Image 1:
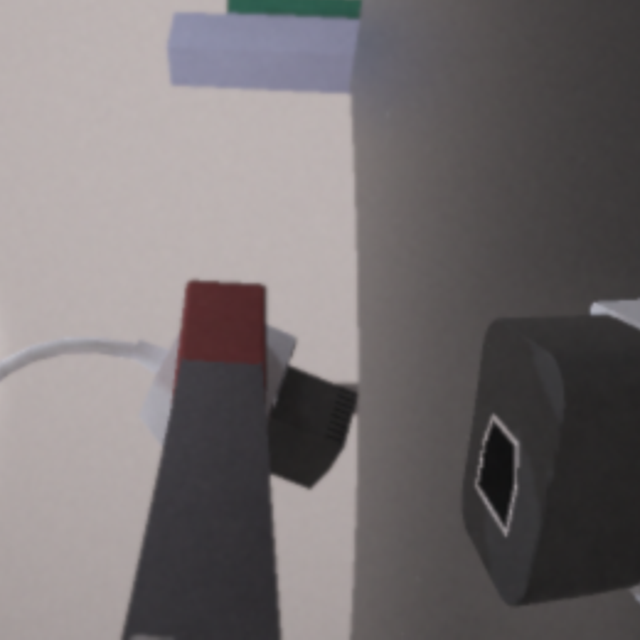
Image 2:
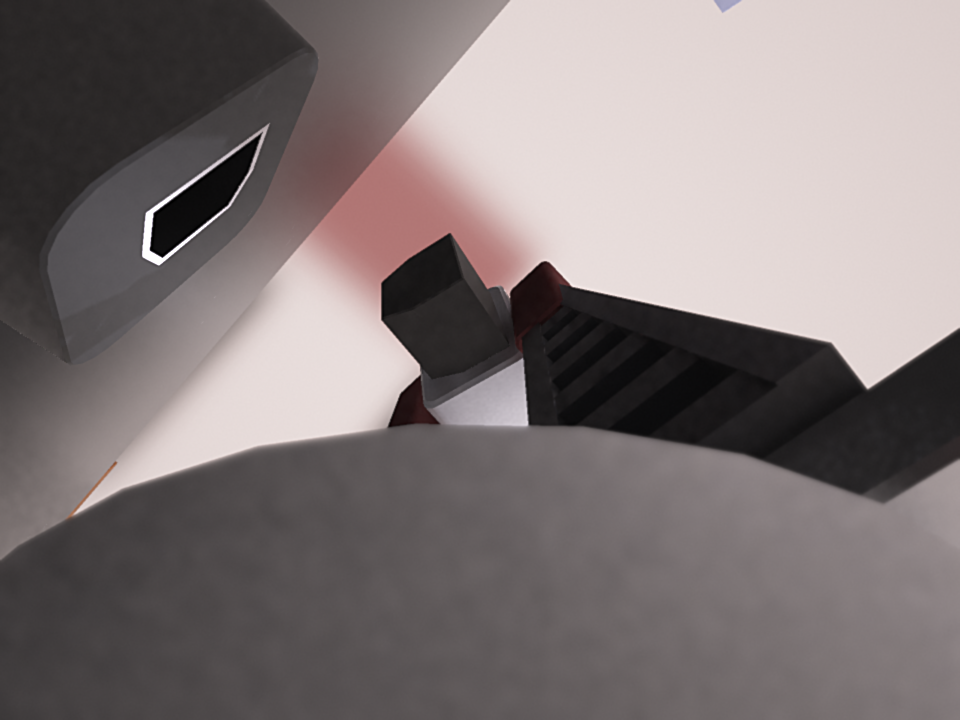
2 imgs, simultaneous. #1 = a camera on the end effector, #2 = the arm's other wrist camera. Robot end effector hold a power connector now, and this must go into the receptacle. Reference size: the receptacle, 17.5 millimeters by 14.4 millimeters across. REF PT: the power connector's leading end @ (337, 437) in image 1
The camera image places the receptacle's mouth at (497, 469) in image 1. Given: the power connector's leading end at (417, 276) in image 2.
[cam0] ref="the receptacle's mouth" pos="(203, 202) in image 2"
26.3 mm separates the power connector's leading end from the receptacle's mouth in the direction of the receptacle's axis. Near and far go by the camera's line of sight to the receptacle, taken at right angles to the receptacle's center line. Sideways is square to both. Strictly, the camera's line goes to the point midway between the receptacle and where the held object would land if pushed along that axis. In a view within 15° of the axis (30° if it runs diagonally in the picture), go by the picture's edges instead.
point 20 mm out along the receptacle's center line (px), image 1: (382, 474)
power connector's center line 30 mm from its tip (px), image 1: (186, 372)
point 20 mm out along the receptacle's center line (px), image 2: (335, 308)
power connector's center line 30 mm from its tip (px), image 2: (507, 396)
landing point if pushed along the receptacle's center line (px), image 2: (274, 149)
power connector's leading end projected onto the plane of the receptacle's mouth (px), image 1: (476, 435)
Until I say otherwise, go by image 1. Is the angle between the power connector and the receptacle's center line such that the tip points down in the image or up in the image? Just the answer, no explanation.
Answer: down
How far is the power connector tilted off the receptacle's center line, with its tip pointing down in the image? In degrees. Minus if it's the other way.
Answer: 19.7
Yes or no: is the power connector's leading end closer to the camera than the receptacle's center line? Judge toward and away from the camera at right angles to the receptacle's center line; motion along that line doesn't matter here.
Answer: no
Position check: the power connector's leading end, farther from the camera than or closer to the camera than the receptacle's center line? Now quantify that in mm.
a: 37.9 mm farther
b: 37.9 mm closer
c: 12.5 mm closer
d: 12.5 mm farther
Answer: d
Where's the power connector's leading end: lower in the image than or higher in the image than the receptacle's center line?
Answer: higher
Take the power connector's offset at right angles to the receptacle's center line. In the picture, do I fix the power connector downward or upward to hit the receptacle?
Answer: Fix it downward in the picture.
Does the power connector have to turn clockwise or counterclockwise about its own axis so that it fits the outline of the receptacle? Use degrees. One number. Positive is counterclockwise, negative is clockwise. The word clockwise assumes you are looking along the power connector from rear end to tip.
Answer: 36.5
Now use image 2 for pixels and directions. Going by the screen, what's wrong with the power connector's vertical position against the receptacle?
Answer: It's high
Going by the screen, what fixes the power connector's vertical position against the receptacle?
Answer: Bring it lower
